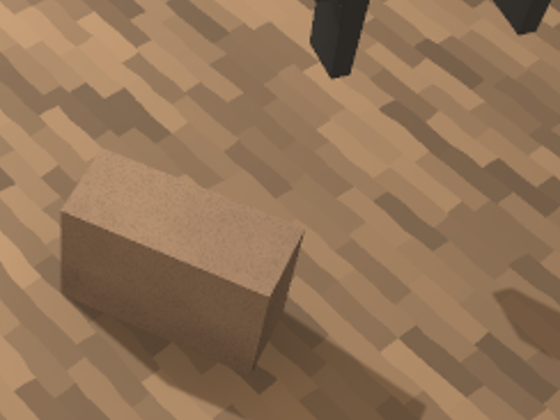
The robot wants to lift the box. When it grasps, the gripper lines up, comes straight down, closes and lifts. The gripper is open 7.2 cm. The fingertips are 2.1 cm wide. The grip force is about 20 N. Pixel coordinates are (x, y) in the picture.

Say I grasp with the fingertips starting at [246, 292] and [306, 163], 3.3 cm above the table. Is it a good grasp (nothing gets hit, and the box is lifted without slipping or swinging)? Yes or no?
No
